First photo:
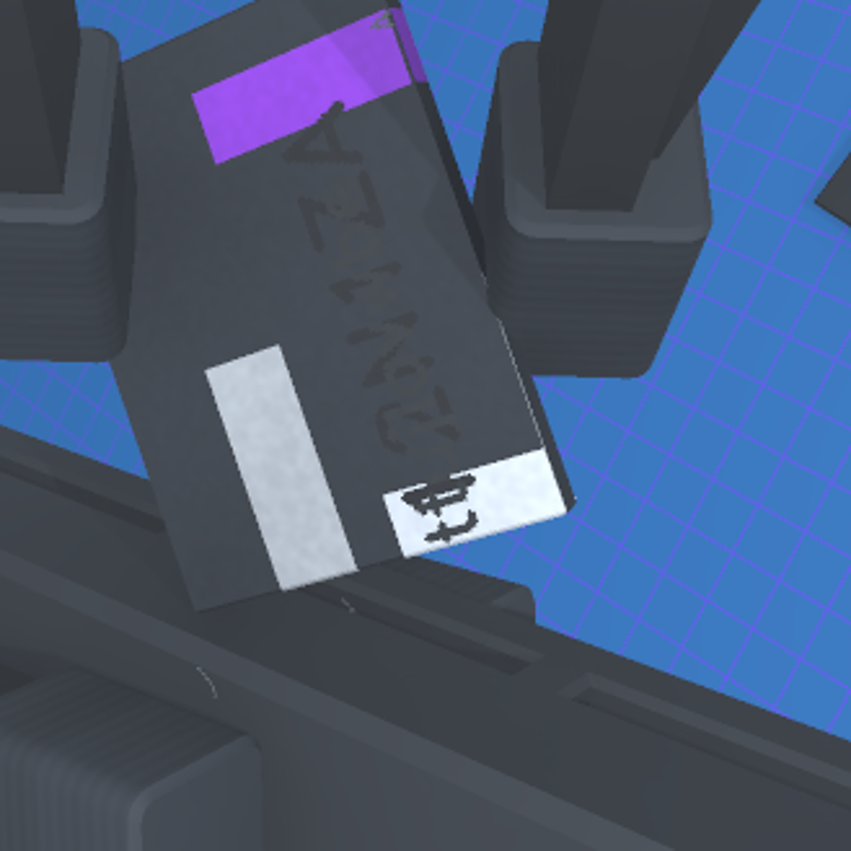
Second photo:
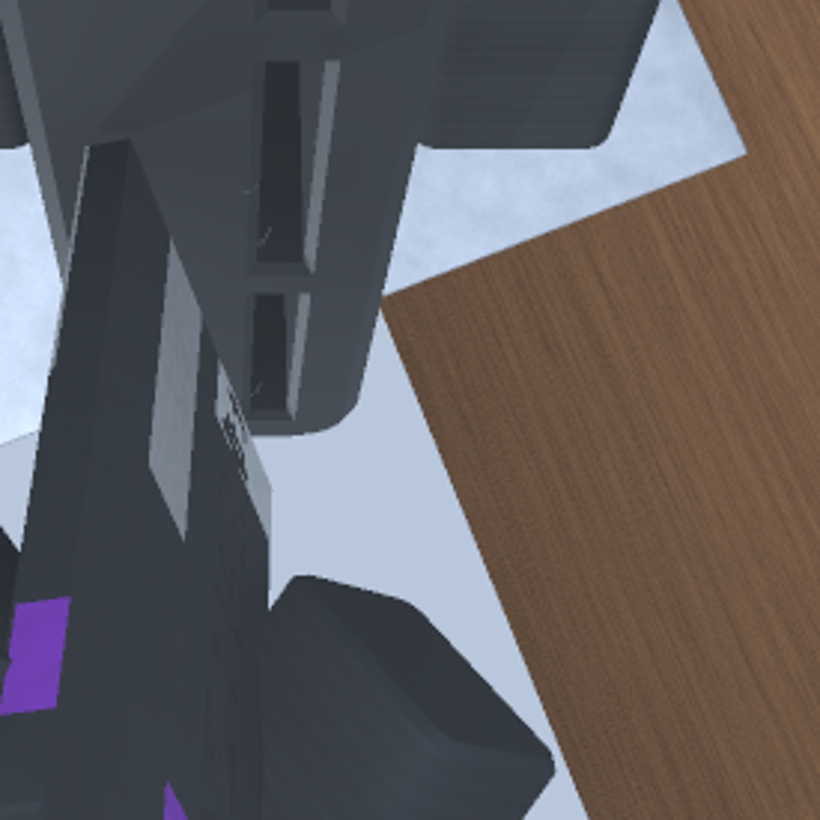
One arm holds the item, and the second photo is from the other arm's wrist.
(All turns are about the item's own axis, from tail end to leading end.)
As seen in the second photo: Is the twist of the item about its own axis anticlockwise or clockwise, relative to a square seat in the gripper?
clockwise
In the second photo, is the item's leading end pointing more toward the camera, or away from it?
away
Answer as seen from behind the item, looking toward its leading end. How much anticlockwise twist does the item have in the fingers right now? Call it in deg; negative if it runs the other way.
-26
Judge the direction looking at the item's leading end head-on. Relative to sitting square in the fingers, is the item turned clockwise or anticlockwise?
anticlockwise
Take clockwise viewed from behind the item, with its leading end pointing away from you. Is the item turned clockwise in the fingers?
yes
